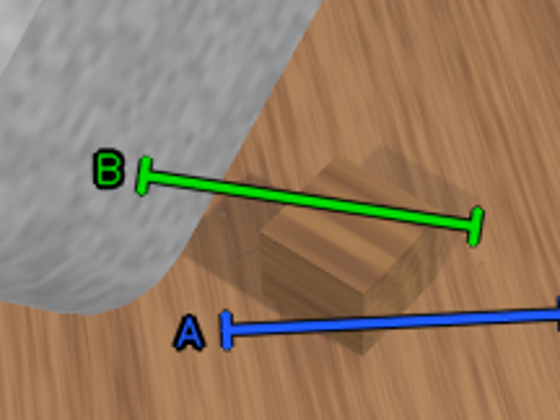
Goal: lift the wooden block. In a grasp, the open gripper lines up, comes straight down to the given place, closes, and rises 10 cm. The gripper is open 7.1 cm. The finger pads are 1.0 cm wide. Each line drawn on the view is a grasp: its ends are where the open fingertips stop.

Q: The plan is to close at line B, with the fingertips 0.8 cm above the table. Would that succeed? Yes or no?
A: No
